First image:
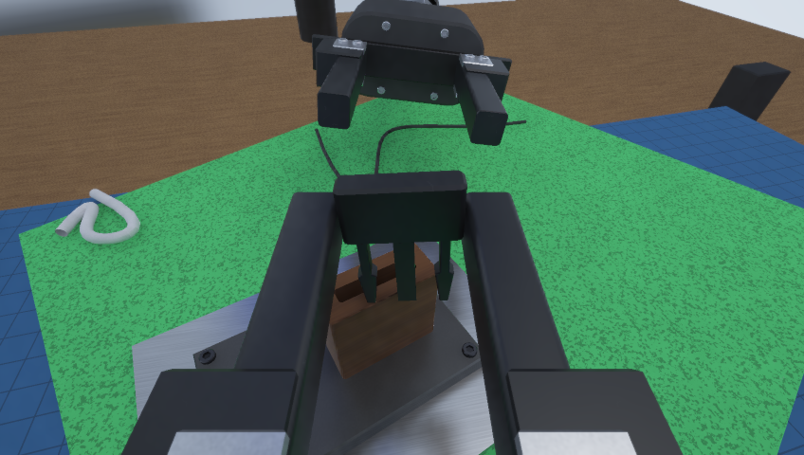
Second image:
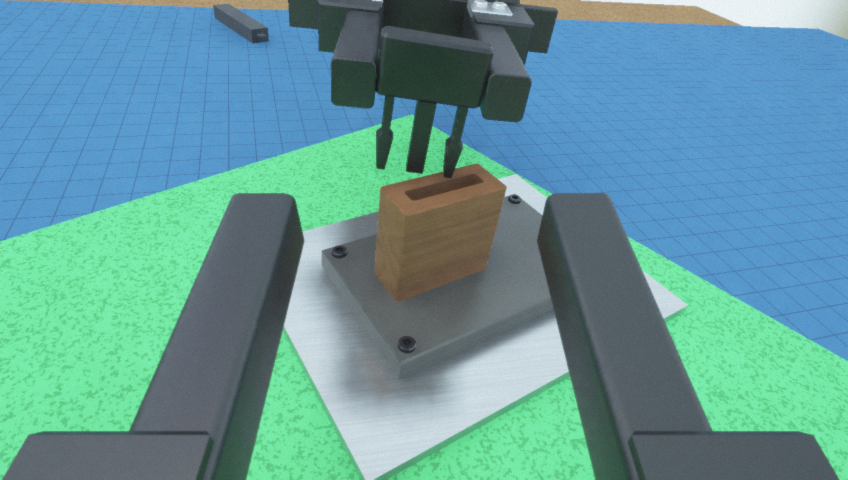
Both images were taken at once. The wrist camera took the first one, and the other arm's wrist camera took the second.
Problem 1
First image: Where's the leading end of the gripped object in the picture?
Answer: (407, 295)

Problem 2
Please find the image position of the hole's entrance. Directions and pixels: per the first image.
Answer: (376, 278)

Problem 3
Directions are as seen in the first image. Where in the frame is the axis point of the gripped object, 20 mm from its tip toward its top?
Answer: (404, 254)

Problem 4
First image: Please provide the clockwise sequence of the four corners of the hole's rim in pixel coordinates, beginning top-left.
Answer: (332, 290), (408, 256), (417, 267), (340, 303)

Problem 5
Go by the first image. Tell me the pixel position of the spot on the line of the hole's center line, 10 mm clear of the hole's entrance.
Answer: (374, 260)

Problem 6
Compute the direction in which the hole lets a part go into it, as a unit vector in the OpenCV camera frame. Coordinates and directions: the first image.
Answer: [0.00, 0.73, 0.69]

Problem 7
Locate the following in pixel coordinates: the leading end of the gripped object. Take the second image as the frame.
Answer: (414, 169)

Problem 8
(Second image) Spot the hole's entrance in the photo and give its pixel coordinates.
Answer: (445, 186)

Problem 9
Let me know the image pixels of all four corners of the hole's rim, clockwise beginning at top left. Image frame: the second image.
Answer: (403, 191), (474, 173), (485, 181), (412, 201)

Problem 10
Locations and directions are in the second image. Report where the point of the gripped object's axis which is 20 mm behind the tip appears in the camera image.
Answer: (423, 120)

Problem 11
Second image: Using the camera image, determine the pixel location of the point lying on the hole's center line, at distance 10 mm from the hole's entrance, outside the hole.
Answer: (449, 162)

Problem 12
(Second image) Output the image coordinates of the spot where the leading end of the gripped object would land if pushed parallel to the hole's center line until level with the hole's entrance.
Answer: (413, 172)

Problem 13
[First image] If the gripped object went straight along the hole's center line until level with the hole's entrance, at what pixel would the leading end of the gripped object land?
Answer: (407, 297)

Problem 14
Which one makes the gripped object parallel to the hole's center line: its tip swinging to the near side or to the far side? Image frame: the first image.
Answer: Far side

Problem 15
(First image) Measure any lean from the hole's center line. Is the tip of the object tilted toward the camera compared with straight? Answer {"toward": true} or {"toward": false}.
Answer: {"toward": true}

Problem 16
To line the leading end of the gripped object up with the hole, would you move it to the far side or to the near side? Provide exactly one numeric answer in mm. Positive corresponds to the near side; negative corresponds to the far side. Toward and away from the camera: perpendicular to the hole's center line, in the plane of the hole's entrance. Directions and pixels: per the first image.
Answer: -8.6

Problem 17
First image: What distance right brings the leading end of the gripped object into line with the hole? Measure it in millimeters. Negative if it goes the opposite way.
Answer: -10.8

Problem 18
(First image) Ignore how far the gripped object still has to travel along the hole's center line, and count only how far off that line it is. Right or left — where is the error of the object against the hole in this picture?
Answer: Right

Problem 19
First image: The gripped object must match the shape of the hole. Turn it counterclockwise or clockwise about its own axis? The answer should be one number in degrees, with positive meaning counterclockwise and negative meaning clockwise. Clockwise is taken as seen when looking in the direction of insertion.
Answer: +31

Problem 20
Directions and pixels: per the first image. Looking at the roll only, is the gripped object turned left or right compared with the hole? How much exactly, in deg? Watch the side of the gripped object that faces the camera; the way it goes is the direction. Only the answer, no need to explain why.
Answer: 31° left

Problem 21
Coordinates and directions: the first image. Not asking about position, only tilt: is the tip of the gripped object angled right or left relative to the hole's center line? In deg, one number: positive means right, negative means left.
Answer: +3

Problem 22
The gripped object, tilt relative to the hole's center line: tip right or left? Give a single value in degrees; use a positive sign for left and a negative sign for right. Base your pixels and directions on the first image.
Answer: -3

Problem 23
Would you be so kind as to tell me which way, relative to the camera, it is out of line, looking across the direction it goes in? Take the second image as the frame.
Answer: Away from the camera

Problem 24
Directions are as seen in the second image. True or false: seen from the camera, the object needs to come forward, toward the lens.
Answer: True

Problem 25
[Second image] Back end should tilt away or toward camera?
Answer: away

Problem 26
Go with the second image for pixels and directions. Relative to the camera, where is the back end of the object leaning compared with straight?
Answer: Toward the camera
